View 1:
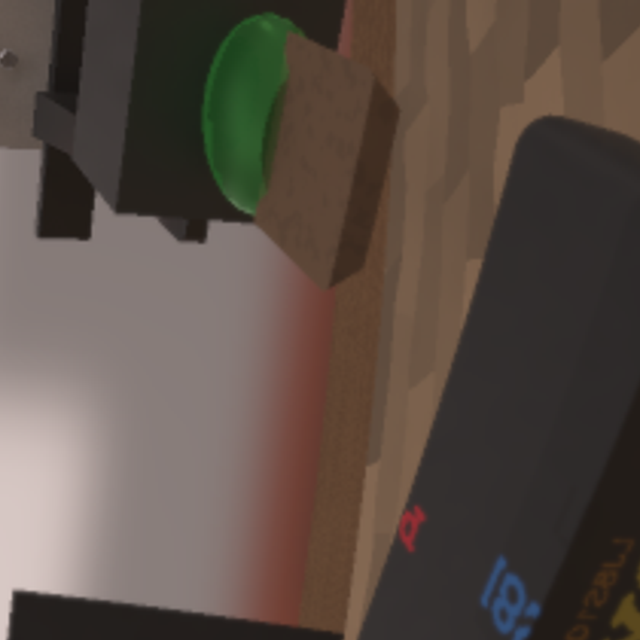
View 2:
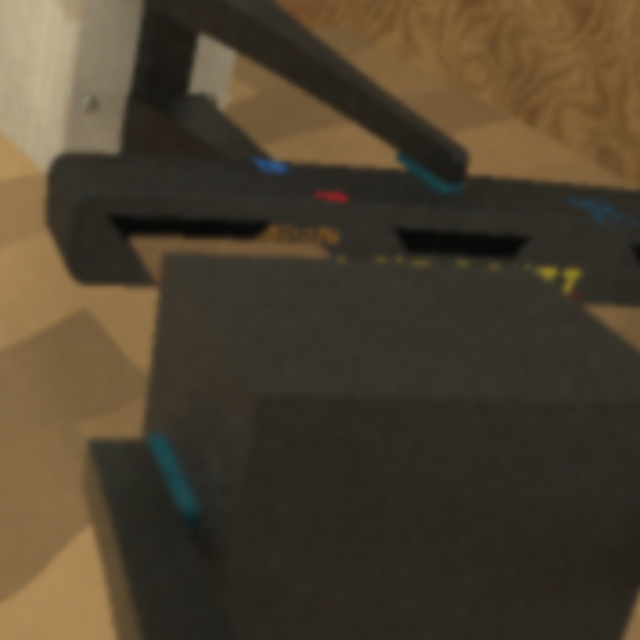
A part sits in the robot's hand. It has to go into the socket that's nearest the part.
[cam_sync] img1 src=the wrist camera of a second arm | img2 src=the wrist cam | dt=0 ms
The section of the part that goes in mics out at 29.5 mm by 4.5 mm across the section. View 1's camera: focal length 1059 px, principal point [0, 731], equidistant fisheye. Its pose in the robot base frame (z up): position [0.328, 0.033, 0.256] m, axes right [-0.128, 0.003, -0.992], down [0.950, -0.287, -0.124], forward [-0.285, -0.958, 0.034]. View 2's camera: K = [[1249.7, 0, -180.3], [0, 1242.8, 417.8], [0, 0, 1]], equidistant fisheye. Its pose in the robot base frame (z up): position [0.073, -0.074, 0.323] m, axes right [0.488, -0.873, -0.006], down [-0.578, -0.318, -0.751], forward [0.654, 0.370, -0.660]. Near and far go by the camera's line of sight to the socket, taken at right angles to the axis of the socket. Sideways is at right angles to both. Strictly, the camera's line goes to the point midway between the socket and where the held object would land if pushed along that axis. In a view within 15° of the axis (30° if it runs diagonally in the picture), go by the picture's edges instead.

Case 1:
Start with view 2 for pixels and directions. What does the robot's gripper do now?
Move the part 2.5 mm right and 5.4 mm down in the image. Then slide it straight in.
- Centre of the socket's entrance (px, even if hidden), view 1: [518, 307]
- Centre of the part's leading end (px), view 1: [367, 188]
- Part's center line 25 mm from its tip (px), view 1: [290, 133]
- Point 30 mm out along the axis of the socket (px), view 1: [392, 206]
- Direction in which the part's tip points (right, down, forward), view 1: [0.14, 0.72, -0.68]
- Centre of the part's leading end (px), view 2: [222, 253]
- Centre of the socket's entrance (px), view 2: [189, 230]
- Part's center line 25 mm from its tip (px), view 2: [273, 317]
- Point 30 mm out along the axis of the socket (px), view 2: [238, 293]
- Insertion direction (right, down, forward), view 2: [0.03, -0.45, 0.89]
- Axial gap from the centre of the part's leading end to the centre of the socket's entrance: 27.7 mm
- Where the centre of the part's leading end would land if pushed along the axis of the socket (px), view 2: [178, 199]
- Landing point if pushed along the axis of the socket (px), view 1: [483, 278]
